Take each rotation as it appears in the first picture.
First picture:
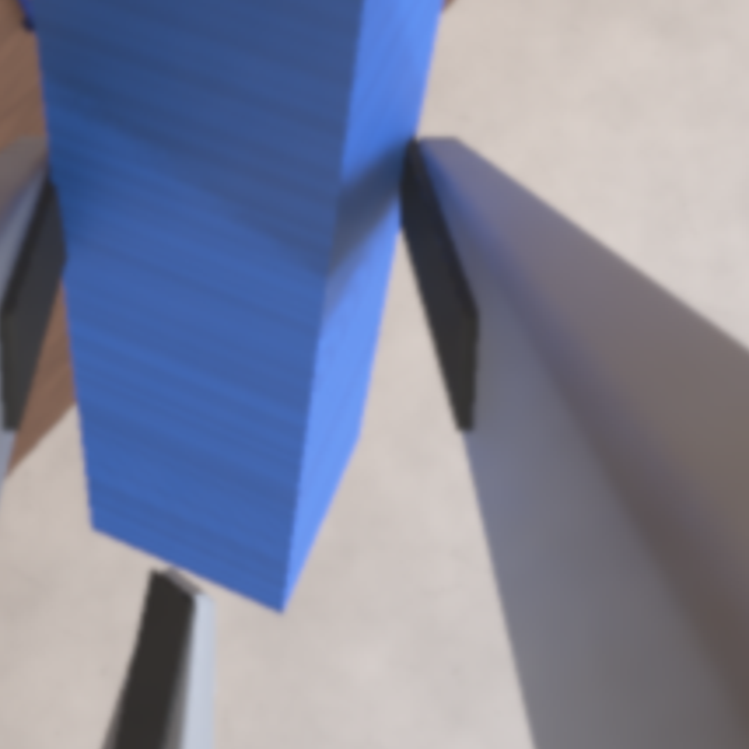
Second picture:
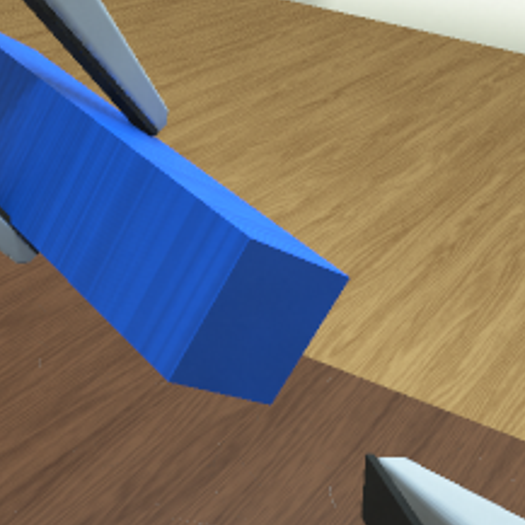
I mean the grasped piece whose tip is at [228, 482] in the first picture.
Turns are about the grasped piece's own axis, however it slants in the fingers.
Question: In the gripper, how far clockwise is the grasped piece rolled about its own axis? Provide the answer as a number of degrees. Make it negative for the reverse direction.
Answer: +24
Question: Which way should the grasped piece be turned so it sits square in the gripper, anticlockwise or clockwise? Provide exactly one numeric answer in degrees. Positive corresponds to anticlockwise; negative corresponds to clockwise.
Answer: +24
